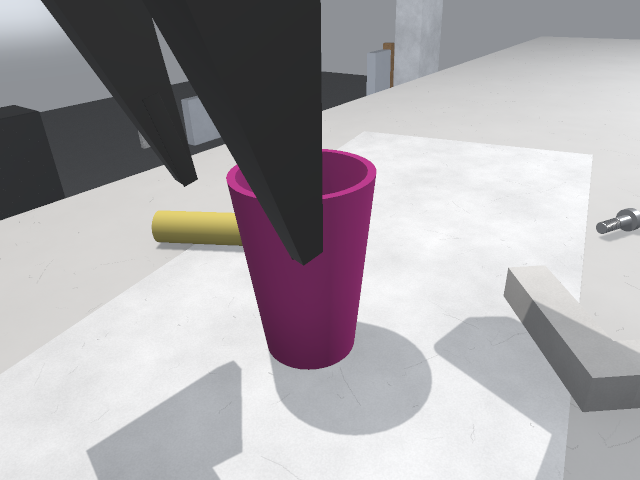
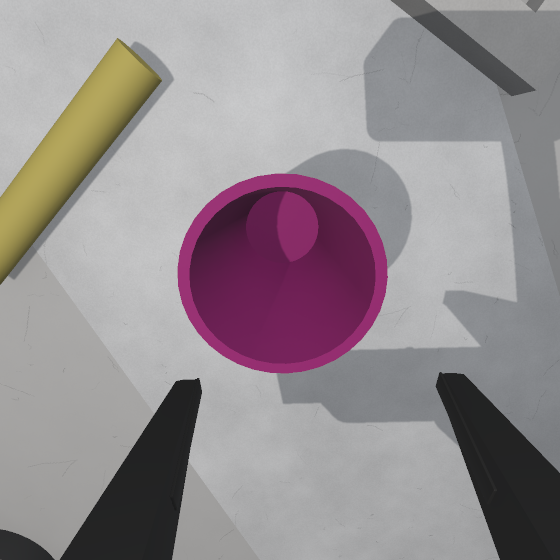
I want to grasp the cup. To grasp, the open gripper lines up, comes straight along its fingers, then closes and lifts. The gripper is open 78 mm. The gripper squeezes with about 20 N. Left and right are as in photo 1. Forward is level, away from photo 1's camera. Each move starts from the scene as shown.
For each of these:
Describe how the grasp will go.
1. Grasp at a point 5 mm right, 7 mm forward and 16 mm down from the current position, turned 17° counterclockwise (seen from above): It slips out as the fingers close.
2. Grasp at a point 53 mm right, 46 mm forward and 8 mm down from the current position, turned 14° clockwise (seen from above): It slips out as the fingers close.
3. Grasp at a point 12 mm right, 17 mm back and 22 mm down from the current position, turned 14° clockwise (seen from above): A finger hits the cup on the way in.
